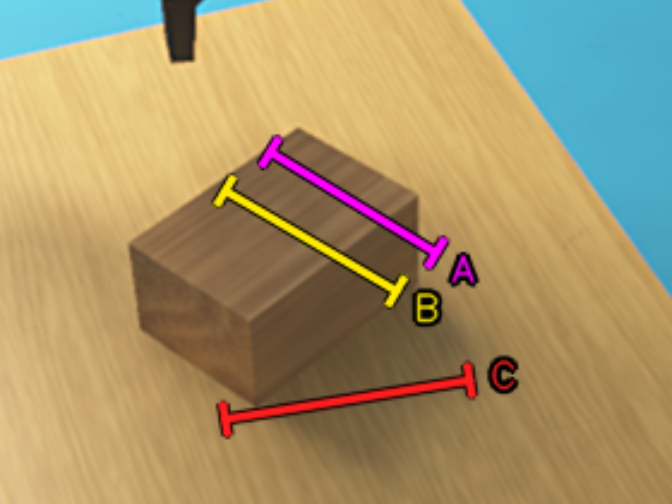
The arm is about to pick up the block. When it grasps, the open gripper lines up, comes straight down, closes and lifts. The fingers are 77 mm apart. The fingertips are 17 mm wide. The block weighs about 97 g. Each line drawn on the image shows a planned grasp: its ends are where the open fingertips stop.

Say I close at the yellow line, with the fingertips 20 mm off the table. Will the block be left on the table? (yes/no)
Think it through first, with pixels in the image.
Open fingertips: (225, 191) and (396, 291)
Way in: clear.
The fingers overlap it by 18 mm from their tips.
Width at the pads: 53 mm
Once gripped, the pads press on it head-on.
Weight: about 97 g
Center of mass: (277, 263), 14 mm horizontally from the middle of where it's gripped
The pads can hold that.
Answer: no
